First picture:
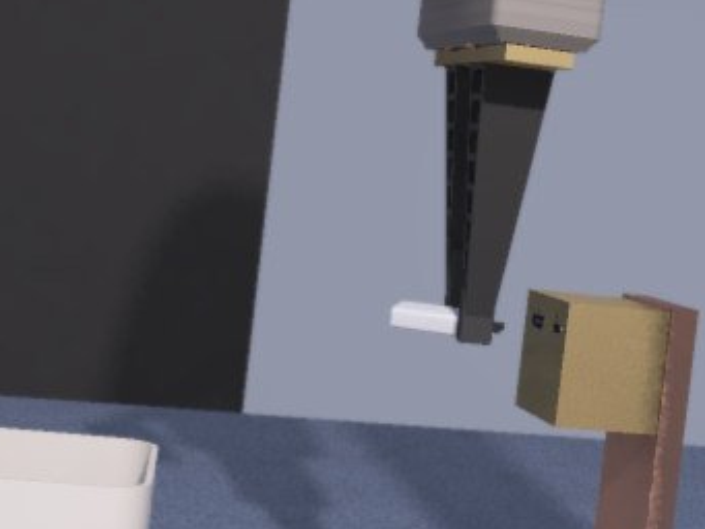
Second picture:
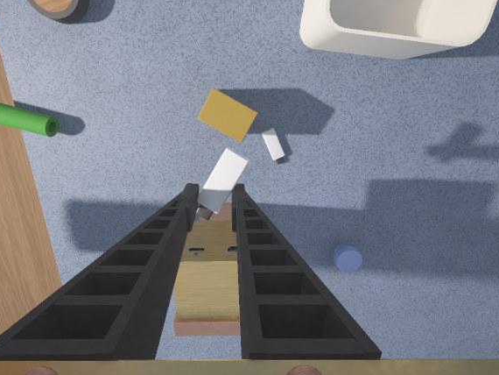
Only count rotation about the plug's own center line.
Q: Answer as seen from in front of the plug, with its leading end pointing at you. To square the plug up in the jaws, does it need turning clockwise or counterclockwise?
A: Clockwise

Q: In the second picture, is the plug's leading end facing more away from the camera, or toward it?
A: Away

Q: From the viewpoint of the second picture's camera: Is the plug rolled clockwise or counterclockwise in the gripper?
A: Clockwise

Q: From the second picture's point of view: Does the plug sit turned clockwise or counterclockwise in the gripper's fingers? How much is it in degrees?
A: Clockwise, 10°

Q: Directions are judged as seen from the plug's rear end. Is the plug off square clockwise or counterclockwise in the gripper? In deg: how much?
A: Clockwise, 10°
